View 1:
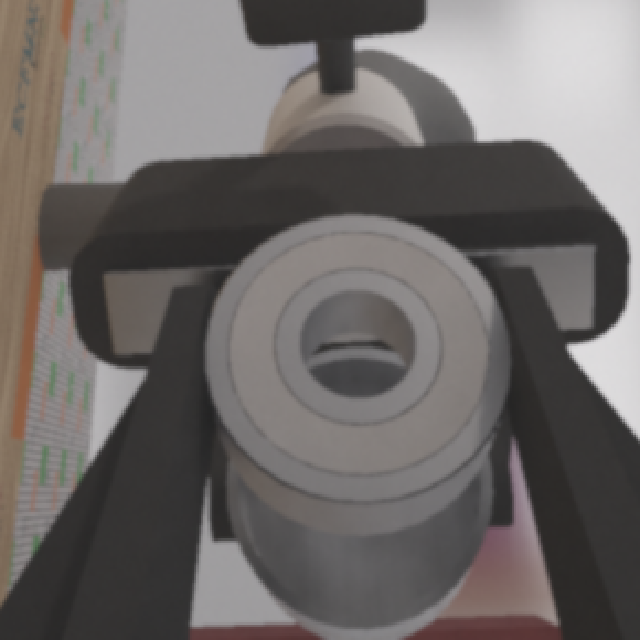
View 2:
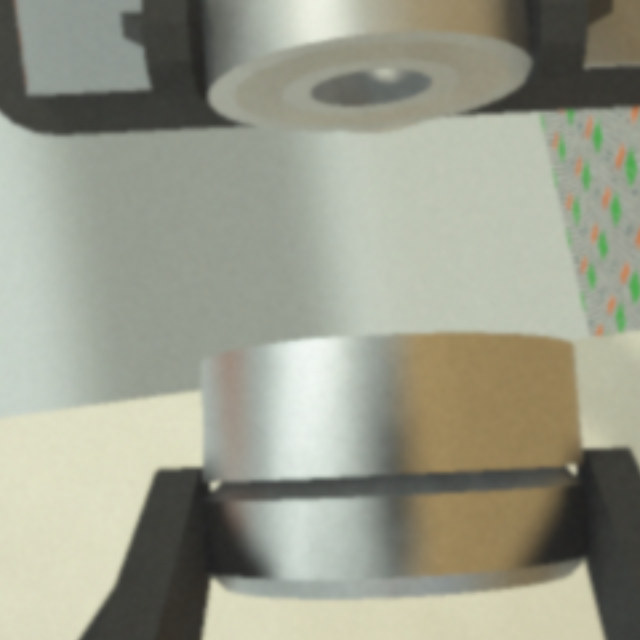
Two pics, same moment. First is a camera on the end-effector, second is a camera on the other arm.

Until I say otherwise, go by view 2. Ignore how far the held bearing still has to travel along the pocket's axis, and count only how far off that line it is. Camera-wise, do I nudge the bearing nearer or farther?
farther

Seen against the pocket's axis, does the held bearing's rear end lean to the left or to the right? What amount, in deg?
3 degrees left

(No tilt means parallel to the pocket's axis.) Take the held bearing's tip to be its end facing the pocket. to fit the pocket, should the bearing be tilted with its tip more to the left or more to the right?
left

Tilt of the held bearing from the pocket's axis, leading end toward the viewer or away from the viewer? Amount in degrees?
4 degrees away

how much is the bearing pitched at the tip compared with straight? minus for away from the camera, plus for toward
-4°
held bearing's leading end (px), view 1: (355, 383)
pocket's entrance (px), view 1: (358, 475)
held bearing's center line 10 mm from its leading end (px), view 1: (357, 348)
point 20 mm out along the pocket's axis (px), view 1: (355, 438)
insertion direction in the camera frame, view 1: [0.05, 0.60, 0.80]
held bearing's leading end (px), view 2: (371, 88)
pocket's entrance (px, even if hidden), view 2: (387, 357)
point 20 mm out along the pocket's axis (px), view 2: (379, 188)
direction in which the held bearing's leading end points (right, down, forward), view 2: [0.10, 0.99, -0.12]
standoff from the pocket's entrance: 30.8 mm
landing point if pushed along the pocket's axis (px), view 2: (383, 354)
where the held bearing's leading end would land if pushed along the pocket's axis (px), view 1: (359, 449)

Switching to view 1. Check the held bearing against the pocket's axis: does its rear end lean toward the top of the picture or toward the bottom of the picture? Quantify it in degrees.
4 degrees up

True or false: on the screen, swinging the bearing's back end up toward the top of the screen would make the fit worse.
True

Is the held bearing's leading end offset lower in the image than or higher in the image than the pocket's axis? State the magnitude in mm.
4.0 mm higher

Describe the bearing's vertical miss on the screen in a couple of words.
Too far up
